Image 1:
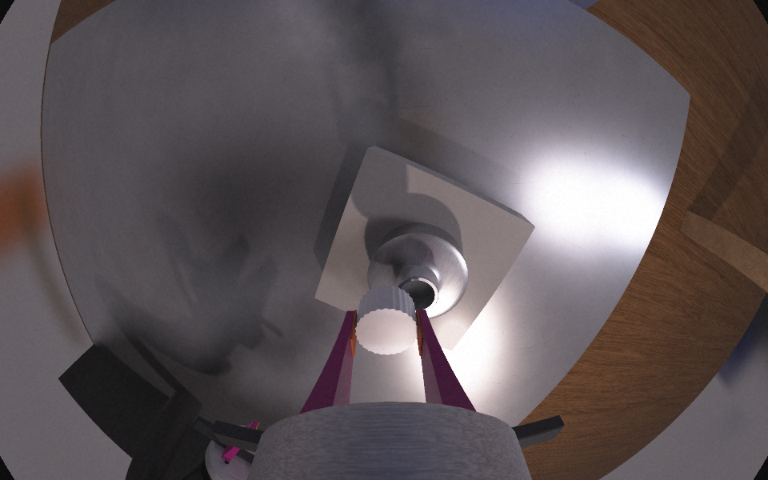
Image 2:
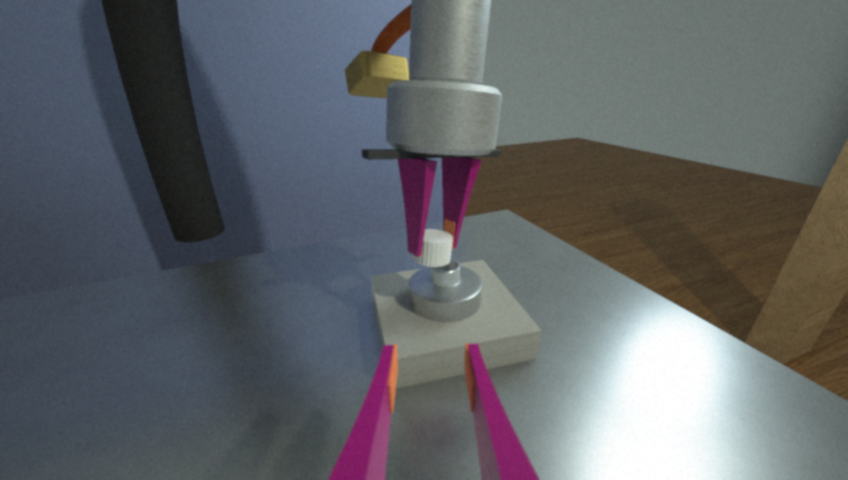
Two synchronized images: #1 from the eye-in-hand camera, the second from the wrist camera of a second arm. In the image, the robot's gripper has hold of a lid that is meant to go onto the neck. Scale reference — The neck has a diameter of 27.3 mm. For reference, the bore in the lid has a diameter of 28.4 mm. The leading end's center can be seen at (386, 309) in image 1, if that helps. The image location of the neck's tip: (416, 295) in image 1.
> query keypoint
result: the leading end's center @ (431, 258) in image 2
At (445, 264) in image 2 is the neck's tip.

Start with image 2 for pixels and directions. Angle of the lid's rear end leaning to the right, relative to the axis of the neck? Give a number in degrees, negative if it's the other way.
6
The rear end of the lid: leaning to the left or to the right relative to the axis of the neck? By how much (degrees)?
right, 6°
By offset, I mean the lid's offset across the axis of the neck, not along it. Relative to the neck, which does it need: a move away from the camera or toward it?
away
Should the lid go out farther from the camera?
Yes
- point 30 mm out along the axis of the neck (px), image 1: (415, 327)
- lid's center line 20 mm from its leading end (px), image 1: (386, 331)
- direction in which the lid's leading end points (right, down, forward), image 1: [0.00, -0.38, 0.93]
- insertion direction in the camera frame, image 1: [0.13, -0.37, 0.92]
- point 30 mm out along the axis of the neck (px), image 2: (445, 234)
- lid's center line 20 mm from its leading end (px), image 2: (433, 237)
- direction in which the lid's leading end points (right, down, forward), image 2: [-0.08, 0.92, 0.39]
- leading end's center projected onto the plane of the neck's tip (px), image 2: (431, 271)
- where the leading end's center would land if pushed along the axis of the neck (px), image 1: (388, 296)
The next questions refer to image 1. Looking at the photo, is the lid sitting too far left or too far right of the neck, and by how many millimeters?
Too far left, 17 mm
